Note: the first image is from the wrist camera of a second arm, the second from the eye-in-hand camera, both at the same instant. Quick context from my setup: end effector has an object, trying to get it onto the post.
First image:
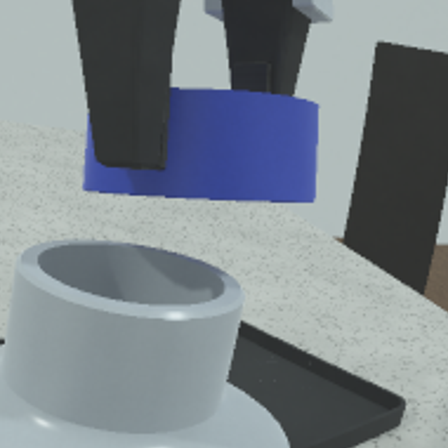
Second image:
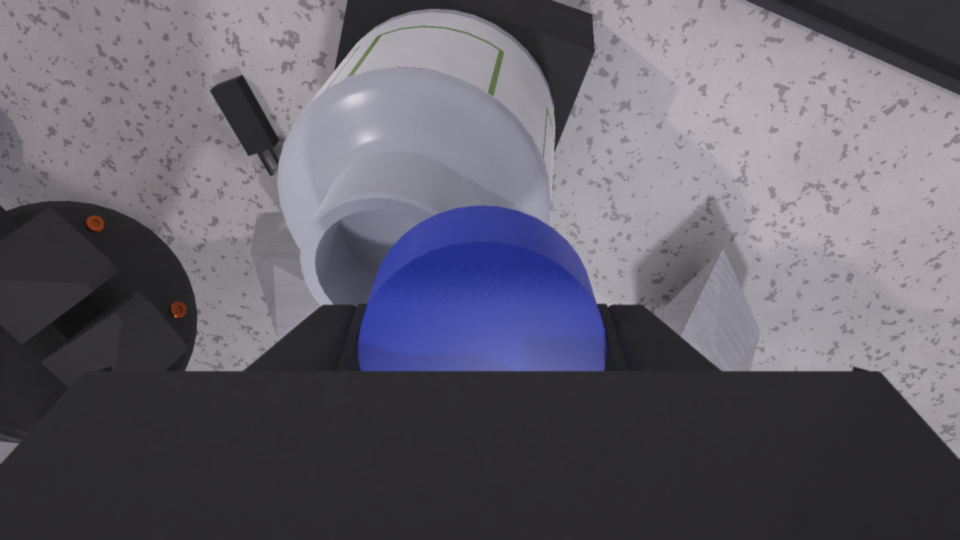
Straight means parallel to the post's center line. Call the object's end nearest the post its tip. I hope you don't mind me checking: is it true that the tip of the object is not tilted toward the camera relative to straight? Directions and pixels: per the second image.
Yes
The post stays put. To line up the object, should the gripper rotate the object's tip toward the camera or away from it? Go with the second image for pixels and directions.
Rotate the tip 10.9° toward the camera.
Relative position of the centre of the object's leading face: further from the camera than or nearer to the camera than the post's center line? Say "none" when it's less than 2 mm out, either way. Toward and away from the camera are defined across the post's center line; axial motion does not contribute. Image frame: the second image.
nearer
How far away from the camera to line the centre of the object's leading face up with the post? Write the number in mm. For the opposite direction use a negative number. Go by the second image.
5.7
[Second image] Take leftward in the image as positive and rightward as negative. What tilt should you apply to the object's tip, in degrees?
-3.3°
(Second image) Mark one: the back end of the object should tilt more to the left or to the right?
left
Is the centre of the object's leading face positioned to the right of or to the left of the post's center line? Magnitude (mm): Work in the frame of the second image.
right, 20.4 mm
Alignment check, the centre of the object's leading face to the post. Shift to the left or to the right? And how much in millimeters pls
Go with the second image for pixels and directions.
left, 20.4 mm
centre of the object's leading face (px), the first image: (198, 197)
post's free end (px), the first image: (131, 271)
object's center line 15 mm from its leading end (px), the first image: (203, 117)
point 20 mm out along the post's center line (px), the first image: (151, 152)
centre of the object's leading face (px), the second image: (482, 308)
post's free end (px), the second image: (387, 274)
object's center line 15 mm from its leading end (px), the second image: (482, 348)
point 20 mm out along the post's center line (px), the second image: (365, 334)
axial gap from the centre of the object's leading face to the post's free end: 10.6 mm
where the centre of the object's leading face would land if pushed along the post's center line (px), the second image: (487, 278)
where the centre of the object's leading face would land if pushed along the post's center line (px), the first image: (189, 251)
